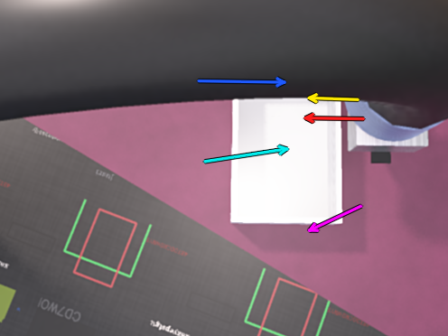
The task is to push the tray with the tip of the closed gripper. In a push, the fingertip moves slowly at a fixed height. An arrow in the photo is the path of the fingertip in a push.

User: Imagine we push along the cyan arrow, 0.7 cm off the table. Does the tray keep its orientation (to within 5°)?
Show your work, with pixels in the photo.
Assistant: The push goes from (205, 161) to (286, 148).
In the photo, it goes mostly right.
The center of mass is at (283, 147).
The push's line passes through the center of mass.
Pushing right, through the center of mass, slides it with almost no turn.
Answer: Yes.
